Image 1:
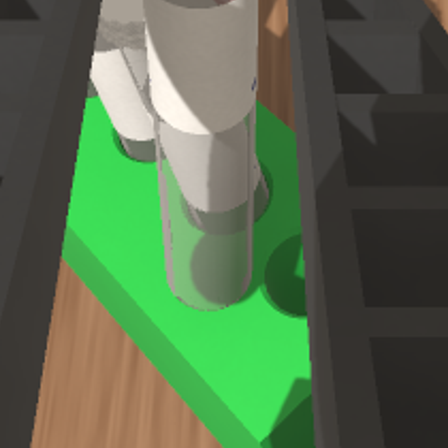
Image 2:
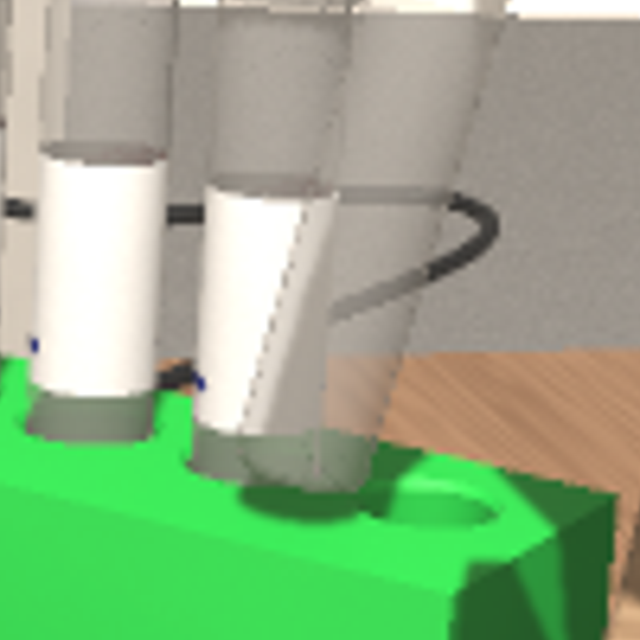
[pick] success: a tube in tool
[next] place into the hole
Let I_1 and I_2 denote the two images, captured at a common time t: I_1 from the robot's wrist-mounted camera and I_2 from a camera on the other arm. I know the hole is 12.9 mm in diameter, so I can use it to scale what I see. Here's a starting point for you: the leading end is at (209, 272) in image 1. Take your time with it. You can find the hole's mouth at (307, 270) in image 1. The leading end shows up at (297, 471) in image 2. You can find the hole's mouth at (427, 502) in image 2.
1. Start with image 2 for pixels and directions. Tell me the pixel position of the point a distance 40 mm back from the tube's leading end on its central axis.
(424, 45)

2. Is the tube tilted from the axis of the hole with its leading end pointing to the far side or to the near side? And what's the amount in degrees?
Near side, 3°

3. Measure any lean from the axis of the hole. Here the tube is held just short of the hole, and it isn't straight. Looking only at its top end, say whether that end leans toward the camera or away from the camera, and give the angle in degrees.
Away from the camera, 3°

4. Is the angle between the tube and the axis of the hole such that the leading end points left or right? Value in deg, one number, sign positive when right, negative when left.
-12

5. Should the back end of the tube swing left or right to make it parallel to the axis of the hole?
Left

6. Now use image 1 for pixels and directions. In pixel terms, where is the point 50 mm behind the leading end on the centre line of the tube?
(202, 59)

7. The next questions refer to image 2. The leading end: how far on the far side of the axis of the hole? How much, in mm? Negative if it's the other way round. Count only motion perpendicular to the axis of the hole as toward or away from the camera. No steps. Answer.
-6.1

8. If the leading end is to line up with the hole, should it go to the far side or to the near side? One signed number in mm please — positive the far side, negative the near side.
6.1

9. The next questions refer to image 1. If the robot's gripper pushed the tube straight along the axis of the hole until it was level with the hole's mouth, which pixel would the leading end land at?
(215, 287)

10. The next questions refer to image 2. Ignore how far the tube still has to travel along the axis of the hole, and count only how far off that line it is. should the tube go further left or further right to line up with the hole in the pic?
further right

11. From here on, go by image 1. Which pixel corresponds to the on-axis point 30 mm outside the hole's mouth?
(266, 151)

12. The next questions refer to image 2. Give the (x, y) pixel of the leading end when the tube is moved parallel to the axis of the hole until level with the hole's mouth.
(294, 514)

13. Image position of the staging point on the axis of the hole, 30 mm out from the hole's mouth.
(453, 185)

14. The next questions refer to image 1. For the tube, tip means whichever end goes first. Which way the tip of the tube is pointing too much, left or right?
It points too much to the left.
